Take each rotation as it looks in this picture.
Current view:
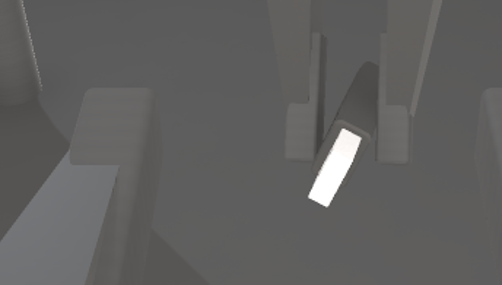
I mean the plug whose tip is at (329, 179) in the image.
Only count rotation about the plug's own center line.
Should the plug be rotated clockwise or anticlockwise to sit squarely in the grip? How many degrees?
28° anticlockwise

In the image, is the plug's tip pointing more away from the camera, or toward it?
Toward
